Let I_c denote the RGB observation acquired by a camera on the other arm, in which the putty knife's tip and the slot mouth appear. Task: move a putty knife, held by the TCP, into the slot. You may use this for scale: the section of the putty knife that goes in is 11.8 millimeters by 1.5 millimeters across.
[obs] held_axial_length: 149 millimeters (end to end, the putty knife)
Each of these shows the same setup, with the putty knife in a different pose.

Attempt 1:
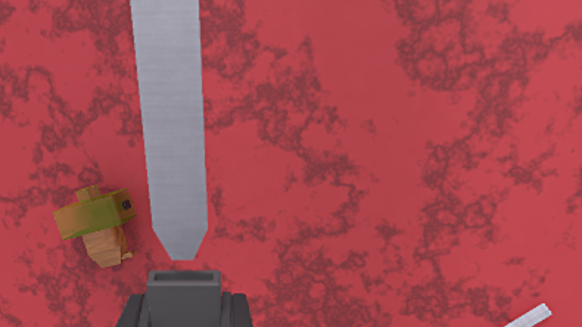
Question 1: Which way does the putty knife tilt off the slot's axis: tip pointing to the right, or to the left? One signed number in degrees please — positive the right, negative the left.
0

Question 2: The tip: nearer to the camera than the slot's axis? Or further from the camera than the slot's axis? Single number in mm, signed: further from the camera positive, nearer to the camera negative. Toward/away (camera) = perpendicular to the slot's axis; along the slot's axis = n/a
0.0

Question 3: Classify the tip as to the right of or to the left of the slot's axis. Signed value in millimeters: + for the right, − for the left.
0.0

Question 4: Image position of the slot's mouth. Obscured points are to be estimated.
(183, 276)

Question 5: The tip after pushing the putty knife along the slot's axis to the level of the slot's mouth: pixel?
(183, 276)

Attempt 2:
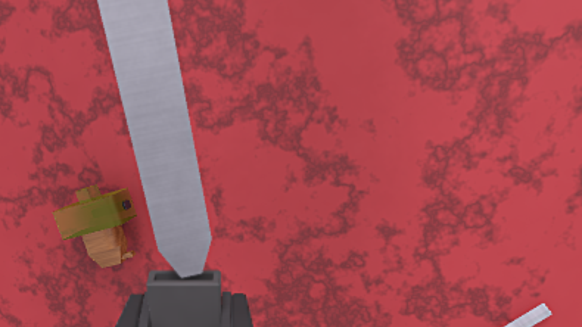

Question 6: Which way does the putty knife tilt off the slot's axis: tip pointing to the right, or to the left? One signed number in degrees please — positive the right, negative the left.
8

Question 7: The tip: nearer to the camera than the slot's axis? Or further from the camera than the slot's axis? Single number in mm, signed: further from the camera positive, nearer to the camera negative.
-1.5

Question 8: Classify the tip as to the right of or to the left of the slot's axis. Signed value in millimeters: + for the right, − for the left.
1.7

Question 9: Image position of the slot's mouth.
(183, 276)

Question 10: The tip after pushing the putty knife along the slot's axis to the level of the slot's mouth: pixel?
(191, 279)

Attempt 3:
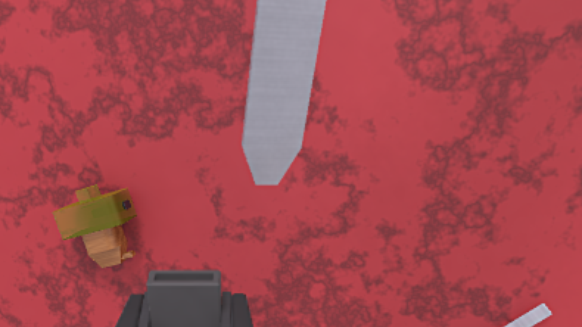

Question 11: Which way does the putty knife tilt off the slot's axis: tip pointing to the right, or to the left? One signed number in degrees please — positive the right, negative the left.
-6

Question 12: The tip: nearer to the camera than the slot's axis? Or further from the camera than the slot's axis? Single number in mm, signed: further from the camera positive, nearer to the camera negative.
-1.2

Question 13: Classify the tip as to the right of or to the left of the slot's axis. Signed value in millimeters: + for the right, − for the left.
18.3

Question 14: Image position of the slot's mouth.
(183, 276)

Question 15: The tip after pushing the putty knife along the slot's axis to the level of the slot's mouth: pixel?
(264, 277)

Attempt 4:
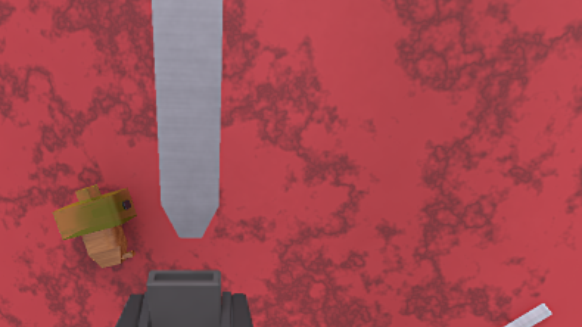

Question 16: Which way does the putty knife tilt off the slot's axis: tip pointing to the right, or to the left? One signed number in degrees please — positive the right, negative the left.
-2

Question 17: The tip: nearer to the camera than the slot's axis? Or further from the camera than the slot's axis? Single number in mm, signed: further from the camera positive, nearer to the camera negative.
-2.1

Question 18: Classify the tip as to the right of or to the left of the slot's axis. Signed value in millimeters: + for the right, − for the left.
2.0

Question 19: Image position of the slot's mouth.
(183, 276)

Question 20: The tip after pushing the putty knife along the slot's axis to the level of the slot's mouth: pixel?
(193, 281)

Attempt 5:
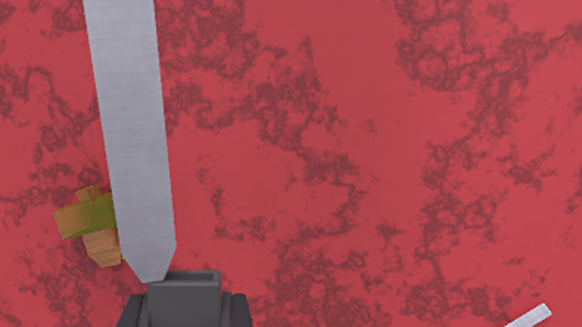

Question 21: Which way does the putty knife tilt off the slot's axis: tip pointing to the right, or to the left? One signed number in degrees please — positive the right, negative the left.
1

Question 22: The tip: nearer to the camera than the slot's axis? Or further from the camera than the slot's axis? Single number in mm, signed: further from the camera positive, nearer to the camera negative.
-1.8

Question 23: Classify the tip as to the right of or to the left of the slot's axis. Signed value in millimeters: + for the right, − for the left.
-7.1

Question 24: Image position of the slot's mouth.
(183, 276)

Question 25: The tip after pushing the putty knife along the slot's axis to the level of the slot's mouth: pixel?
(152, 283)

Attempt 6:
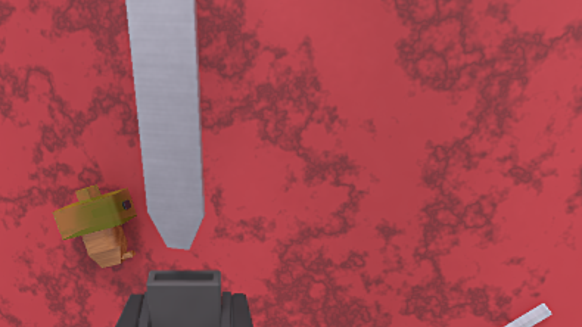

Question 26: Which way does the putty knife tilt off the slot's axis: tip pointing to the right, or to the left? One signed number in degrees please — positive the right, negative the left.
0

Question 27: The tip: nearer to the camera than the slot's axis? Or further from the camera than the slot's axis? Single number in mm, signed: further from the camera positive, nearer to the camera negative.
-5.4

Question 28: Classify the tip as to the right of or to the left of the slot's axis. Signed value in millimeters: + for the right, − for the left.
-0.7

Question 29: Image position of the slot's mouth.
(183, 276)

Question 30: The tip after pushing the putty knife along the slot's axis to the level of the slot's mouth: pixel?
(181, 289)

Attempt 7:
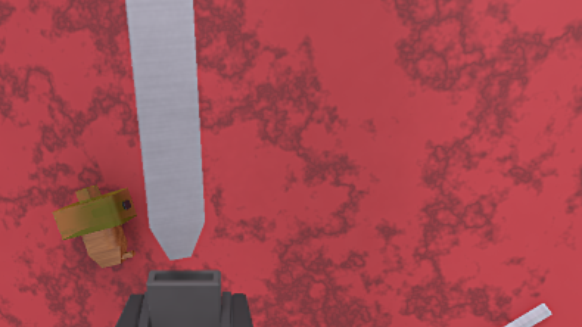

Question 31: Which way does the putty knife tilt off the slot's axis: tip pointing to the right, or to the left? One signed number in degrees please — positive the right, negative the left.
0

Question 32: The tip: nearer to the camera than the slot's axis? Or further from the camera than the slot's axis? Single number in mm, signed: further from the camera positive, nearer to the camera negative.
-1.5

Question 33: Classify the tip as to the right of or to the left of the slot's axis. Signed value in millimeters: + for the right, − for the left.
-0.6

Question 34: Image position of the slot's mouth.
(183, 276)

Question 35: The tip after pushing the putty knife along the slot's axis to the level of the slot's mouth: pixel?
(181, 280)

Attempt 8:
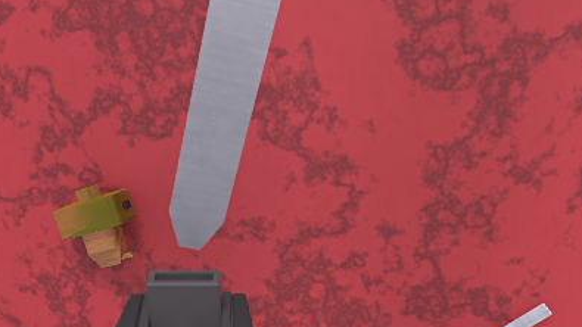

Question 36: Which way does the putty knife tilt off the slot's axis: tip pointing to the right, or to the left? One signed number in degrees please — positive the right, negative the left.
-14

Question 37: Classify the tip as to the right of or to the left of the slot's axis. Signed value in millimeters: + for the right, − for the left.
1.7

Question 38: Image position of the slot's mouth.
(183, 276)

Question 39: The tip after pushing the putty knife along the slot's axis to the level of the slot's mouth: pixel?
(191, 276)
